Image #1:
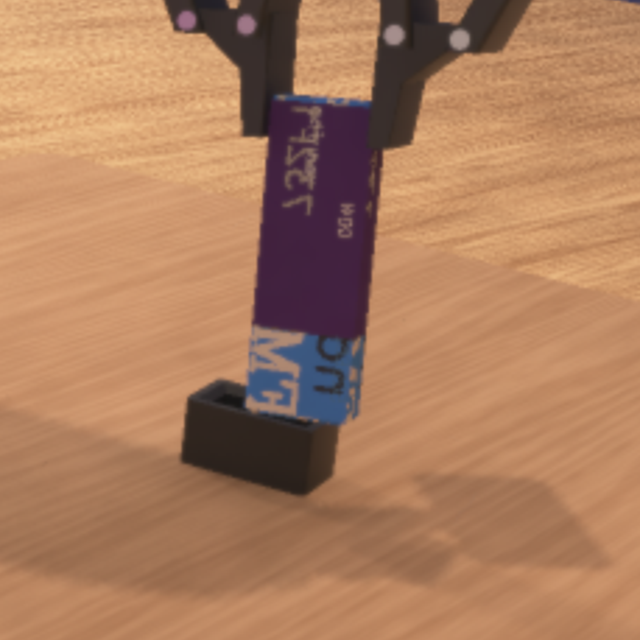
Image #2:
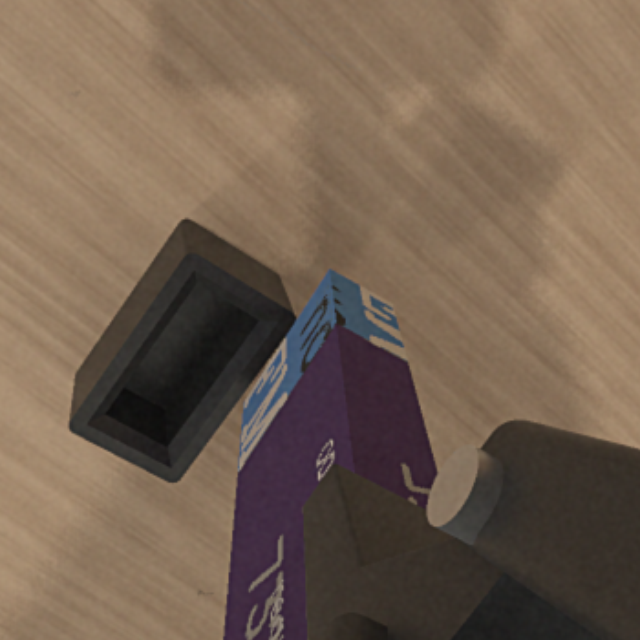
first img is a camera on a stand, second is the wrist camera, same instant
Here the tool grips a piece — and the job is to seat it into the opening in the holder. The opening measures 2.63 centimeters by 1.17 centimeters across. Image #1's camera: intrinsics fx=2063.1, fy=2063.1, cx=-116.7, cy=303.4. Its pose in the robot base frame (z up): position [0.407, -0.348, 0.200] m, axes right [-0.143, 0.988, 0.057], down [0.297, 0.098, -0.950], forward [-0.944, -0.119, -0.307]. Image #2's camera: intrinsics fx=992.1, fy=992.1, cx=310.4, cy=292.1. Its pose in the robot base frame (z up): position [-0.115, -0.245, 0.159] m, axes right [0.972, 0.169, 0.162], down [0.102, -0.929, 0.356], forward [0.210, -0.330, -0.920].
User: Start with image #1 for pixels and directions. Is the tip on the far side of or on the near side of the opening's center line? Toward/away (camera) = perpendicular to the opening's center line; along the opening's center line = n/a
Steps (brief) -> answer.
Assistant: Image #1: tip at (301, 415), opening at (264, 404)
Image #2: tip at (316, 351), opening at (182, 373)
Let g be the gap along the axis, d the offset away from image #1's camera, and s the offset to the right in image #1
s ≈ 9.4 mm
In image #1 it looks -1.6 mm out along the axis: 0.94 g + 0.34 d = -1.6
In image #2 it looks 20.5 mm across the axis (right is positive): -0.96 d + 0.29 s = 20.5
Solving: g = 5.0 mm, d = -18.5 mm
Answer: Near side
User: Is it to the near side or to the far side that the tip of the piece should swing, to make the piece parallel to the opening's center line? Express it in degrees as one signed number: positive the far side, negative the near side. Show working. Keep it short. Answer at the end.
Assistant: If it were straight, the piece would be seen about 70° from end-on
It's seen about 78° from end-on
Its tail end leans 78 - 70 = 8° to the far side, so its tip points to the near side
Answer: 8
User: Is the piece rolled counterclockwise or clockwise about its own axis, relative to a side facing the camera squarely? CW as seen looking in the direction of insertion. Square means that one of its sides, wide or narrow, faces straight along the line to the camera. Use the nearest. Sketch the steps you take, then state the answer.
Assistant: Across its tip, its midline runs from (255, 408) to (347, 423)
Square to the camera, that would run from (252, 410) to (349, 420)
So it's rolled about 17° clockwise
Answer: Clockwise
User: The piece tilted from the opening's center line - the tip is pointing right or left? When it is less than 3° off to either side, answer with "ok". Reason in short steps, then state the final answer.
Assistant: Tip at (301, 415)
50 mm back along its center line: (319, 215)
If it were straight, that would be at (325, 220)
The difference has a component of 7.1 px left
At about 4.23 px/mm, that's 7.1 / 4.23 = 1.7 mm
Its tail end leans asin(1.7 / 50) = 2° that way, so its tip points right
Answer: ok
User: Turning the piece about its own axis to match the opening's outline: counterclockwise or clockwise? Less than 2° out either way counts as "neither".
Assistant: Clockwise
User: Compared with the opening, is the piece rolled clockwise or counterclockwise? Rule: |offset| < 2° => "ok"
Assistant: Counterclockwise
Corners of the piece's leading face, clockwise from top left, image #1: (249, 411), (261, 405), (353, 419), (342, 426)
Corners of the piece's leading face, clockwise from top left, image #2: (331, 274), (383, 303), (302, 423), (252, 397)
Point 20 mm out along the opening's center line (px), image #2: (188, 435)
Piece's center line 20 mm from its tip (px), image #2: (320, 413)
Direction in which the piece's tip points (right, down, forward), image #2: [-0.02, -0.36, 0.93]
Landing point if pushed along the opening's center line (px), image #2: (311, 338)
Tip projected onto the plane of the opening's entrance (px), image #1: (298, 434)
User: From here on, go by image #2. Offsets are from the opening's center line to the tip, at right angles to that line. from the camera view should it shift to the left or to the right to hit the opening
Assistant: to the left
